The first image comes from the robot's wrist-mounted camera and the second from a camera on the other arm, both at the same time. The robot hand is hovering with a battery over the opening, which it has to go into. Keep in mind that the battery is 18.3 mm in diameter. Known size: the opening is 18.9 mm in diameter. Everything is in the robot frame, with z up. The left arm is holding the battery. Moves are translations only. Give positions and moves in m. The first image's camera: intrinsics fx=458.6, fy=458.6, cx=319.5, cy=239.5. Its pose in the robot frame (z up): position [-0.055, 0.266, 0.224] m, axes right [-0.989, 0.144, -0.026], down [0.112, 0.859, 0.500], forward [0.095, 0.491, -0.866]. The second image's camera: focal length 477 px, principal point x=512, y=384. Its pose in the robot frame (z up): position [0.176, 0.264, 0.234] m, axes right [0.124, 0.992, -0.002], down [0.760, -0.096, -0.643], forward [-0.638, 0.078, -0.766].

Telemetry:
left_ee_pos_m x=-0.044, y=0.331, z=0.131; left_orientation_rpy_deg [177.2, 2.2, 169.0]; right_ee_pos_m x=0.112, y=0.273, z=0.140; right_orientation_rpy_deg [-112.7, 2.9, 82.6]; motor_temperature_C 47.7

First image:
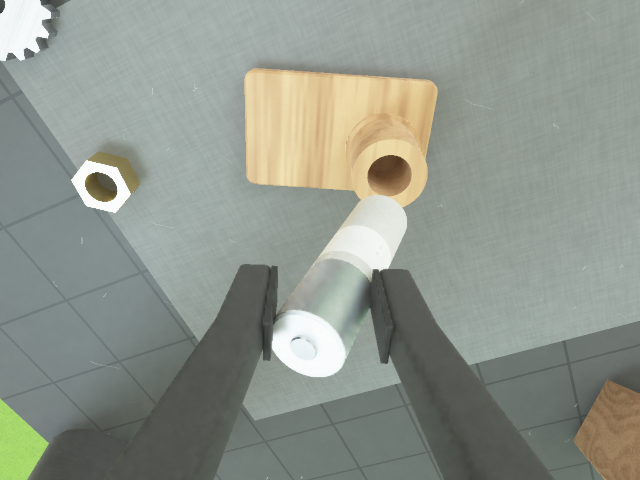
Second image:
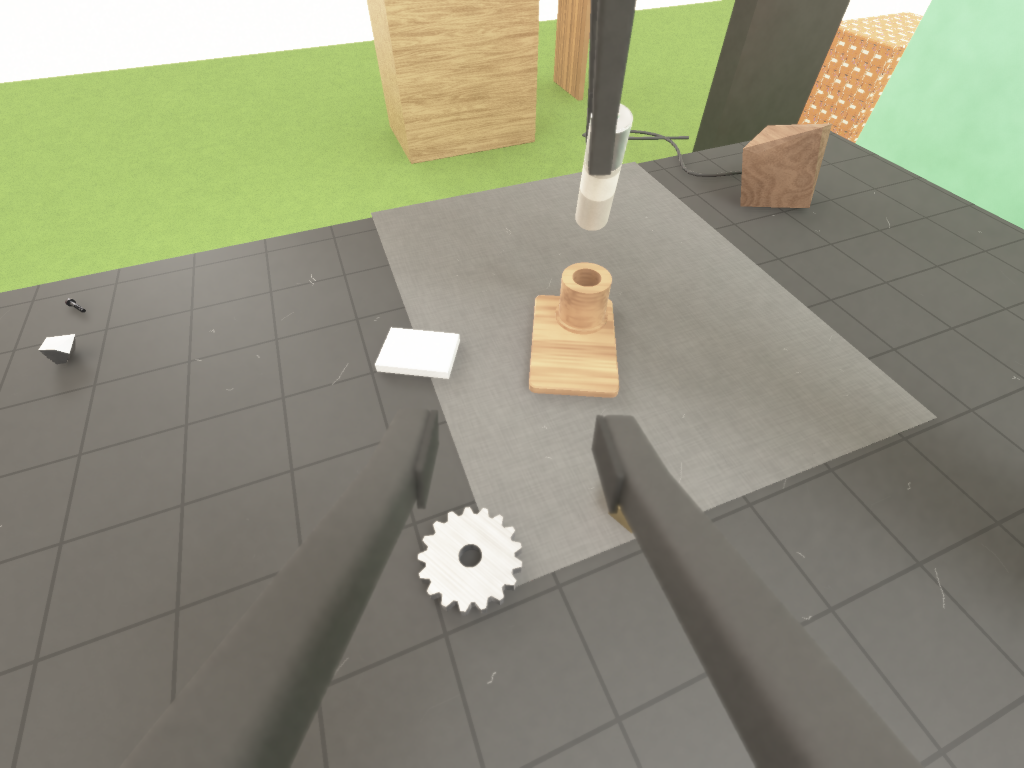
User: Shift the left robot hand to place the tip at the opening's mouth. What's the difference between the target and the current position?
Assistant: x=-0.008, y=0.005, z=-0.048
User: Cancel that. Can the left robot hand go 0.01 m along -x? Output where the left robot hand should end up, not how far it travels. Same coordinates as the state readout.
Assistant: x=-0.054, y=0.331, z=0.131
